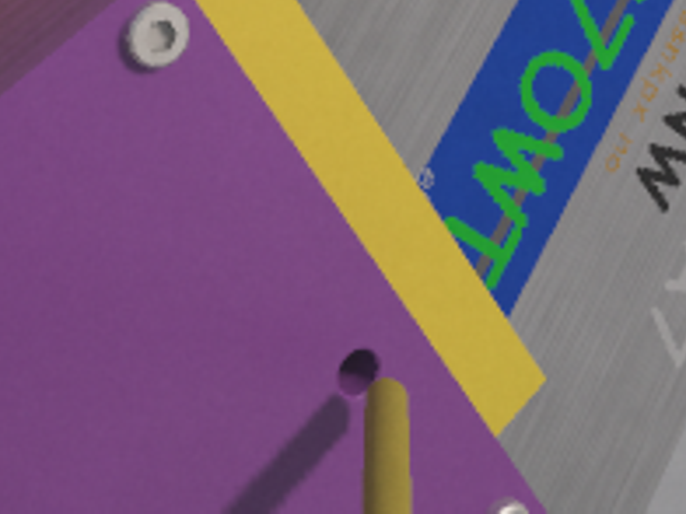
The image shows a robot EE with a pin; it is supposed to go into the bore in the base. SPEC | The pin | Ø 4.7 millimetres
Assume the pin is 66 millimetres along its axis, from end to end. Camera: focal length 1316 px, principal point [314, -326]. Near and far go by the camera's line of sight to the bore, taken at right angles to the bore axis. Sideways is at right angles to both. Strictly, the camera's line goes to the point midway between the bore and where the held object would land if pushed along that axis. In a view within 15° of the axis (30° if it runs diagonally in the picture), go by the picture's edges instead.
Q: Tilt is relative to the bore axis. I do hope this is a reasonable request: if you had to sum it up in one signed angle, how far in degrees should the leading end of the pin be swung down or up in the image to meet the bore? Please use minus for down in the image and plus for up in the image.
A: -22.5°
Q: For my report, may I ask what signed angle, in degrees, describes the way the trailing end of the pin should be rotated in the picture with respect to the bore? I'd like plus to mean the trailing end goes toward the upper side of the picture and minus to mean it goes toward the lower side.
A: +22.5°
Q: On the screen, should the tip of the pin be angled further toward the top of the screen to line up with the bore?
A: No
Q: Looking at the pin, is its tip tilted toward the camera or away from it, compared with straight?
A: away
